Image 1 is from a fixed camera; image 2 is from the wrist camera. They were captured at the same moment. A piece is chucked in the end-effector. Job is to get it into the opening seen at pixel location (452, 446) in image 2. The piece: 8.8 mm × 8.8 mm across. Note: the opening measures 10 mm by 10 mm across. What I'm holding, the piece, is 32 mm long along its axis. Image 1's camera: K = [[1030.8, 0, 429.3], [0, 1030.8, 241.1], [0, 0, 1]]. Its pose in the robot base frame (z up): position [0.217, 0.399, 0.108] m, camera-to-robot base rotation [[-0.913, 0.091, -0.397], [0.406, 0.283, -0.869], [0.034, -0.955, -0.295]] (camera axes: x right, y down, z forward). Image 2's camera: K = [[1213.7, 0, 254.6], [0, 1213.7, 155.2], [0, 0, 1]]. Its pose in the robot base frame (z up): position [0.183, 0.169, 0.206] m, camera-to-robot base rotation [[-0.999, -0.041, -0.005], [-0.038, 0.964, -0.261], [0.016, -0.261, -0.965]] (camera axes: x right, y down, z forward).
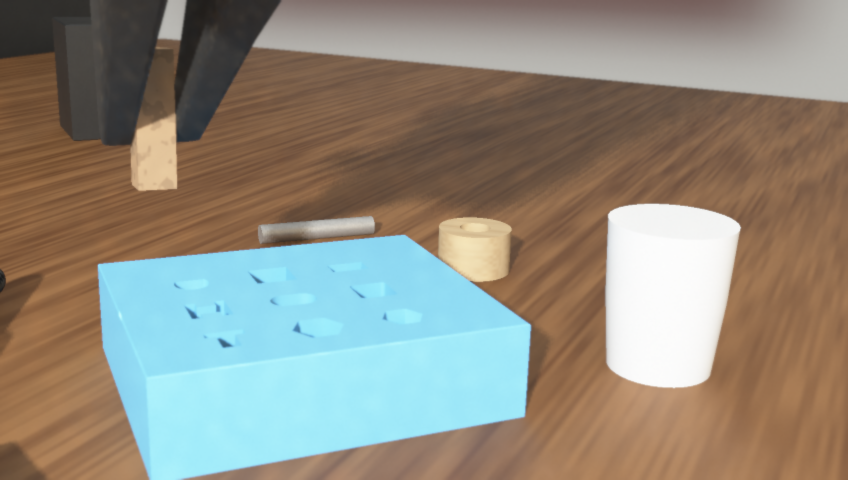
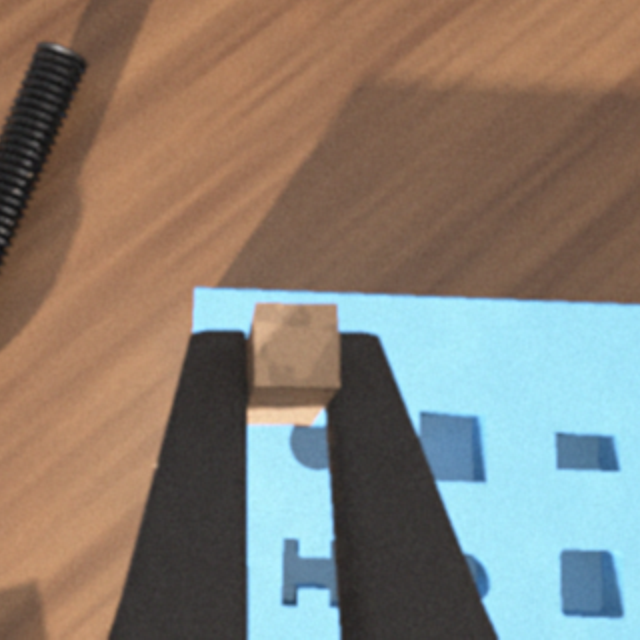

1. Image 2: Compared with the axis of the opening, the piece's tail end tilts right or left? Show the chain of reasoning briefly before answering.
Tip at [277, 390]
30 mm back along its center line: [295, 348]
If it were straight, that would be at [286, 369]
The difference has a component of 8.9 px right
At about 9.42 px/mm, that's 8.9 / 9.42 = 0.9 mm
Its tail end leans asin(0.9 / 30) = 2° that way, so its tip points left
Answer: right
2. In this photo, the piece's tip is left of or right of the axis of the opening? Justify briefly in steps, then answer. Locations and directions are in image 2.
Tip at [277, 390], opening at [452, 446]
Gap along the axis ≈ 23.3 mm
Pushed straight in, it lands at [271, 402]
Its miss has a component of 179.7 px left
Scale that way ≈ 6.76 px/mm
Offset = 179.7 / 6.76 = 26.6 mm
Answer: left
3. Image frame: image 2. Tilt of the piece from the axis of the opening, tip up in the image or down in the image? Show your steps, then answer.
Tip at [277, 390]
30 mm back along its center line: [295, 348]
If it were straight, that would be at [286, 369]
The difference has a component of 21.4 px up in the image
At about 9.51 px/mm, that's 21.4 / 9.51 = 2.3 mm
Its tail end leans asin(2.3 / 30) = 4° that way, so its tip points down in the image
Answer: down
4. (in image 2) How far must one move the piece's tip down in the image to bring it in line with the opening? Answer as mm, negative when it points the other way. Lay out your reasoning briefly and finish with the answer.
Tip at [277, 390], opening at [452, 446]
Gap along the axis ≈ 23.3 mm
Pushed straight in, it lands at [271, 402]
Its miss has a component of 44.4 px up in the image
Scale that way ≈ 6.93 px/mm
Offset = 44.4 / 6.93 = 6.4 mm
Answer: +6.4
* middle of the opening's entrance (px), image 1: [272, 275]
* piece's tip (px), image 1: [154, 186]
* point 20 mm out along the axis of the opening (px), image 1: [271, 197]
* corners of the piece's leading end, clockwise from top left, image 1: [131, 184], [169, 182], [177, 188], [138, 190]
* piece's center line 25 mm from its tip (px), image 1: [151, 79]
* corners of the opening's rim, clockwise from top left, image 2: [418, 410], [486, 413], [487, 483], [418, 480]
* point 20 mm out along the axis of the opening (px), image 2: [478, 442]
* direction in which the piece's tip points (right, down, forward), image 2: [-0.05, 0.33, 0.94]
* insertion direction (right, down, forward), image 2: [-0.02, 0.26, 0.97]
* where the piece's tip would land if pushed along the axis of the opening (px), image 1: [158, 279]
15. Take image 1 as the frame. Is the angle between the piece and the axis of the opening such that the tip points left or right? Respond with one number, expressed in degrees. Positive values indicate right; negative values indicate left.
-1
